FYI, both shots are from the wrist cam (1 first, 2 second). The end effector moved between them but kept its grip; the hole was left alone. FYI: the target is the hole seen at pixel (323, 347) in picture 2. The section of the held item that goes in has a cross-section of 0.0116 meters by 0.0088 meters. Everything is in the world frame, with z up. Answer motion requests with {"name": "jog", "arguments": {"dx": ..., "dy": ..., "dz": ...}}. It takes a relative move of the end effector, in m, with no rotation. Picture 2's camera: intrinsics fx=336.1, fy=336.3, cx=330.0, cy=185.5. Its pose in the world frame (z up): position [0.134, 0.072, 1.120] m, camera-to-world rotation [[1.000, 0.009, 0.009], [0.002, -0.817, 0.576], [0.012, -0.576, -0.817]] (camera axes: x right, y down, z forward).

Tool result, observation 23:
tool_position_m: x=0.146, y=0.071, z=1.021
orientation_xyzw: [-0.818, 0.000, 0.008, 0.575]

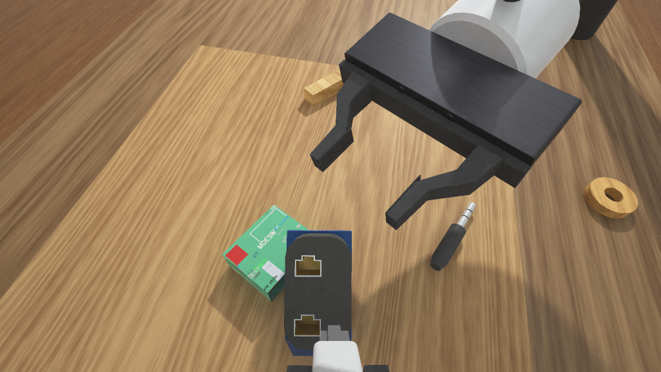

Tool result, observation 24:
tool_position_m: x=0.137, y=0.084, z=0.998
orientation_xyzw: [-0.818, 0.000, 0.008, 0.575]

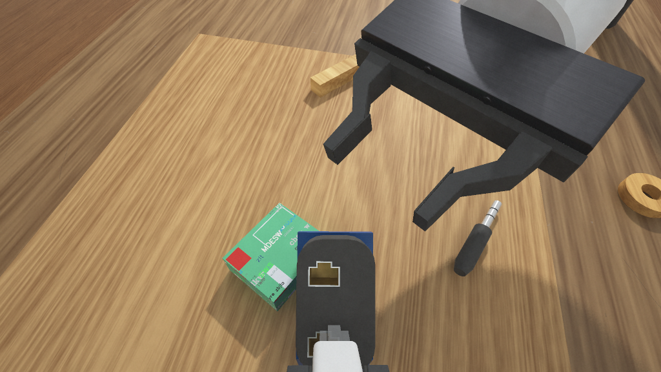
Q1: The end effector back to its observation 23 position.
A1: {"name": "jog", "arguments": {"dx": 0.009, "dy": -0.013, "dz": 0.023}}
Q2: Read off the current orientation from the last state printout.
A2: [-0.818, 0.000, 0.008, 0.575]
